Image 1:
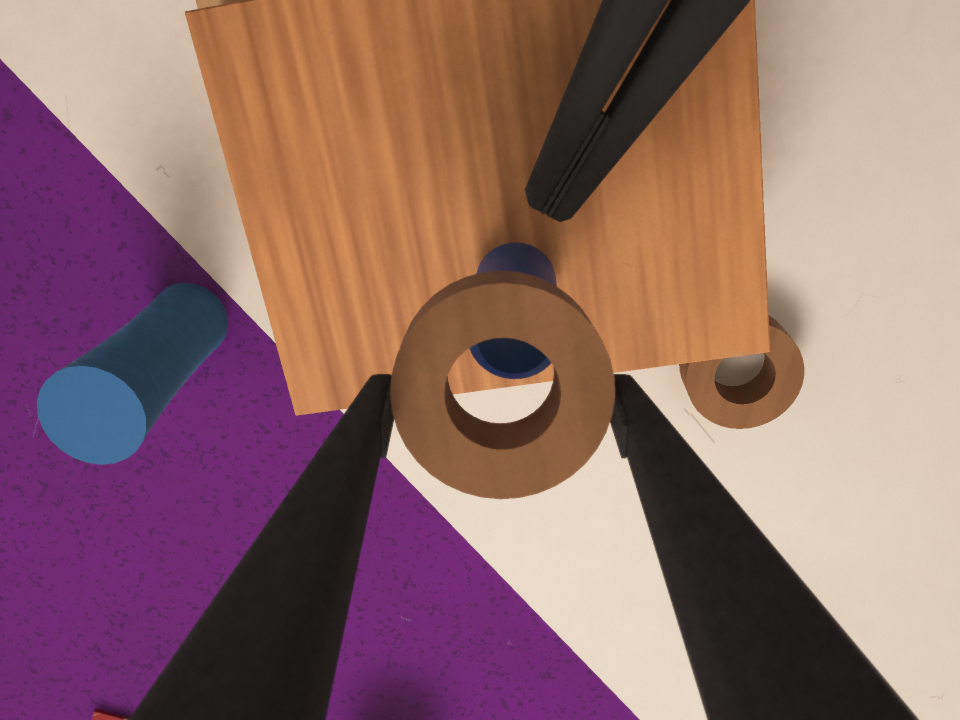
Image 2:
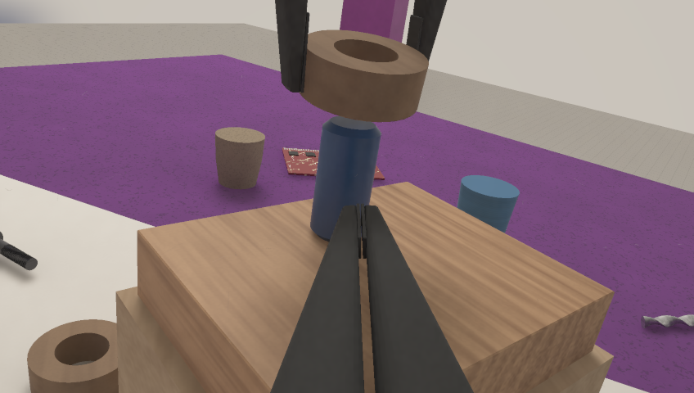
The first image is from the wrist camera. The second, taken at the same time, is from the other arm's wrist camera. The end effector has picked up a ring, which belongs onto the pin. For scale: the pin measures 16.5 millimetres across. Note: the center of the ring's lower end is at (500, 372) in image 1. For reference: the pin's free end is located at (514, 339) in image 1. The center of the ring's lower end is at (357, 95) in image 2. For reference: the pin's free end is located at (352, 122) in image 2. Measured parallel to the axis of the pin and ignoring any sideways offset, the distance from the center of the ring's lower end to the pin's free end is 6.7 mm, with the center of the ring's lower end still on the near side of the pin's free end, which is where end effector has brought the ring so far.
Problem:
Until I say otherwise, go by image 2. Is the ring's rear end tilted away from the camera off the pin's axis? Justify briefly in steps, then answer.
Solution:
If it were straight, the ring would be seen about 78° from end-on
It's seen about 69° from end-on
Its rear end leans 78 - 69 = 9° towards the camera, so its leading end points away from the camera
=> no
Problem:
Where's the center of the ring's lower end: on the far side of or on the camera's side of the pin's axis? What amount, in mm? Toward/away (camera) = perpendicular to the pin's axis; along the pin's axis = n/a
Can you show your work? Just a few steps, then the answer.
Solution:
Image 2: leading end at (357, 95), pin at (352, 122)
Image 1: leading end at (500, 372), pin at (514, 339)
Let g be the gap along the axis, d the offset away from image 2's camera, and s the offset to the right in image 2
s ≈ 0.2 mm
In image 2 it looks 7.5 mm out along the axis: 0.97 g + 0.26 d = 7.5
In image 1 it looks 5.5 mm out along the axis: 0.37 g + 0.79 d - 0.49 s = 5.5
Solving: g = 6.7 mm, d = 4.0 mm
=> 4.0 mm to the far side
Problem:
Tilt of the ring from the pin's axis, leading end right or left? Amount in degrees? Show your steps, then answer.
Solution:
Leading end at (357, 95)
10 mm back along its center line: (364, 60)
If it were straight, that would be at (362, 59)
The difference has a component of 1.6 px right
At about 3.72 px/mm, that's 1.6 / 3.72 = 0.4 mm
Its rear end leans asin(0.4 / 10) = 2° that way, so its leading end points left
=> 2° left
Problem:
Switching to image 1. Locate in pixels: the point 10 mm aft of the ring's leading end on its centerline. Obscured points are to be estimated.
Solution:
(502, 389)
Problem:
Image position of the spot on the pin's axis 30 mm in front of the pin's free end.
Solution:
(513, 418)
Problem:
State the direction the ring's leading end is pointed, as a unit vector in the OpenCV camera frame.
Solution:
[0.00, -0.24, 0.97]
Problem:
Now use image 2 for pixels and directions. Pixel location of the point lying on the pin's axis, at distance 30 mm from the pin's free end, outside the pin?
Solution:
(369, 8)
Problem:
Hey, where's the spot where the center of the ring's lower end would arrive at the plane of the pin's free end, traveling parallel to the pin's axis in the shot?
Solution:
(354, 119)
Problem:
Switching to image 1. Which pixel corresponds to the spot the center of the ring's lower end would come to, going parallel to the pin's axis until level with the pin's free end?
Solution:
(501, 356)
